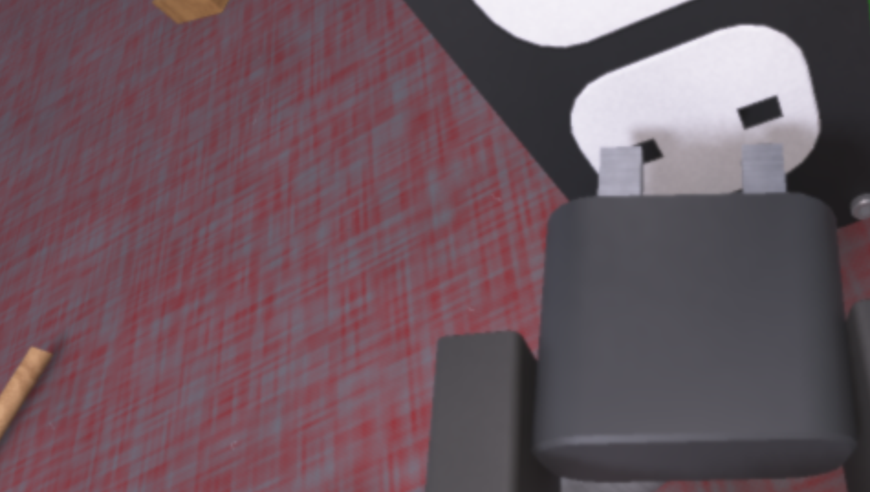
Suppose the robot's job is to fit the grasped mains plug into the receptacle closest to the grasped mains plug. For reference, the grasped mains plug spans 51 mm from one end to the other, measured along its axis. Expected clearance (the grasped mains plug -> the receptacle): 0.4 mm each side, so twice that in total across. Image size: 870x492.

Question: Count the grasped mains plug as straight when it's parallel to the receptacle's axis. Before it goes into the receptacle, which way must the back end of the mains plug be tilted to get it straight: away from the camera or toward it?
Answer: The back end must be tilted 4.1° toward the camera.
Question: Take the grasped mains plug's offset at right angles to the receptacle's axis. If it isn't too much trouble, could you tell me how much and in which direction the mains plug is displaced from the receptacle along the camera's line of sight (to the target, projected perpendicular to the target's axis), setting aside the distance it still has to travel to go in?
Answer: 5.7 mm toward the camera
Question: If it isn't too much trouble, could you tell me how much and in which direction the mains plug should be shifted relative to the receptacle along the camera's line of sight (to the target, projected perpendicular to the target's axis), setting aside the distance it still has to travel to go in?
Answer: 5.7 mm away from the camera
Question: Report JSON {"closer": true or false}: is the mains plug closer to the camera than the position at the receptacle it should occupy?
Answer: {"closer": true}
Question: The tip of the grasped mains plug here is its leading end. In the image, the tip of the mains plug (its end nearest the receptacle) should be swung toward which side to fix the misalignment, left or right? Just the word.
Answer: left
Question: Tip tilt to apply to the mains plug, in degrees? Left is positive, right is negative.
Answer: +4.4°
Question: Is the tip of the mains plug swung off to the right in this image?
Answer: Yes.
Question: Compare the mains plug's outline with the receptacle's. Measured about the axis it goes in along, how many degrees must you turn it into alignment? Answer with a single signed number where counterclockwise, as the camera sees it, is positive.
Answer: +18.3 degrees
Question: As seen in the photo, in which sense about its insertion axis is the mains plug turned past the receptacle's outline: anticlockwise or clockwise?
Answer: clockwise
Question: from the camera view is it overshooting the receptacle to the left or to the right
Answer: to the left
